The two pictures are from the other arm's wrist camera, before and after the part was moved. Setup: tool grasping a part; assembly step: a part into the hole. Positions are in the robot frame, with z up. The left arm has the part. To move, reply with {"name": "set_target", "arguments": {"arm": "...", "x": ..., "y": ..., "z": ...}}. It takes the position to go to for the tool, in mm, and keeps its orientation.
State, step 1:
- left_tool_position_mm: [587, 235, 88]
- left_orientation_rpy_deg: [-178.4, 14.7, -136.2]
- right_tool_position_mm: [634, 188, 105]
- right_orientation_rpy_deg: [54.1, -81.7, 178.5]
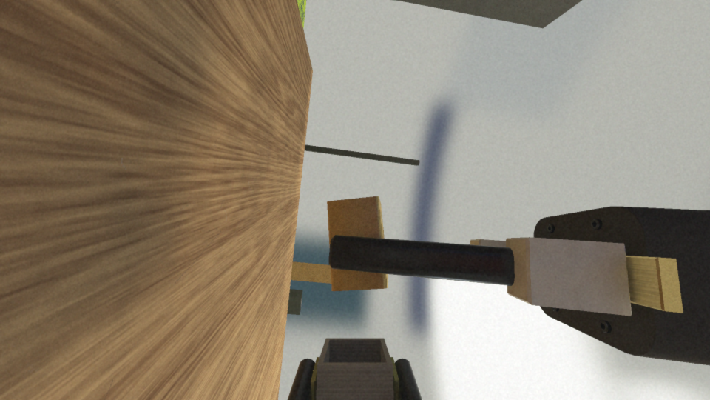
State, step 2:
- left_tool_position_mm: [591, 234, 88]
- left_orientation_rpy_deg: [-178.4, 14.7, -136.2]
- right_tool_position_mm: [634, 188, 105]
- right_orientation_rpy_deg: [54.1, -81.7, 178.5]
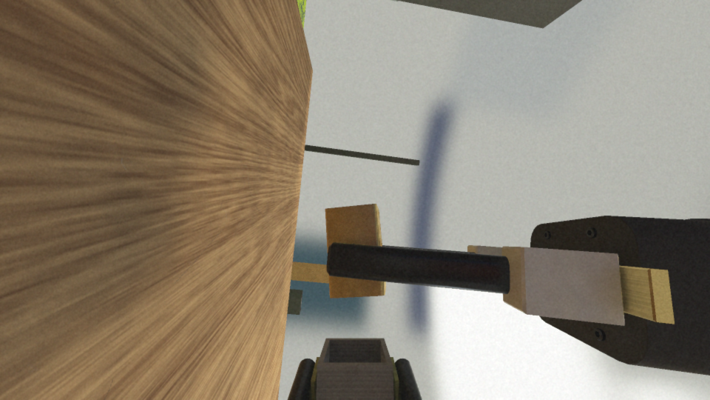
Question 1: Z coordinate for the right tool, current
105 mm

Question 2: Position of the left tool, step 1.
[587, 235, 88]
